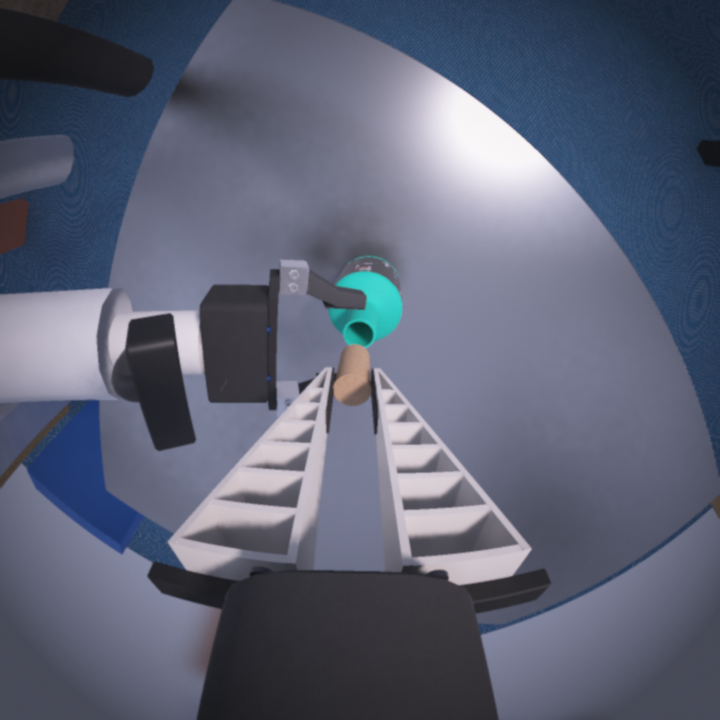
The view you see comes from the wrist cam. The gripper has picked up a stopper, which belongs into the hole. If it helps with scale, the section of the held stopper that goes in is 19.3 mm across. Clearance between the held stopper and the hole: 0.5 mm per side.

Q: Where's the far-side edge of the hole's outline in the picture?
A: (356, 346)
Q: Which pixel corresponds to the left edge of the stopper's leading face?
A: (340, 354)
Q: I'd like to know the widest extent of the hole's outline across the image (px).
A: 28
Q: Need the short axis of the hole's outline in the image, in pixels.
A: 25
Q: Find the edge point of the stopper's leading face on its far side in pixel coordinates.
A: (352, 369)
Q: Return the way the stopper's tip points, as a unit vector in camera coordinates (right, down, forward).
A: [0.03, -0.48, 0.88]
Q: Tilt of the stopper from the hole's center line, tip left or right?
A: left
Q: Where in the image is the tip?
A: (355, 357)
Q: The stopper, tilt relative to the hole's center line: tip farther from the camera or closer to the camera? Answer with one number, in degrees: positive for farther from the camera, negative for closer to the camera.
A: 2
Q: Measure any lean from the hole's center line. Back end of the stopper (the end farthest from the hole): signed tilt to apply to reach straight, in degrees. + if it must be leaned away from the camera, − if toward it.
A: 2°
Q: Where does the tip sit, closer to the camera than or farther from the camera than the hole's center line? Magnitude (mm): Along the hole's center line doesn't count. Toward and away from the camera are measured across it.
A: 2.4 mm farther
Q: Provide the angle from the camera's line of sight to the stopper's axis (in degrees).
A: 28
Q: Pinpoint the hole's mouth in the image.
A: (359, 334)
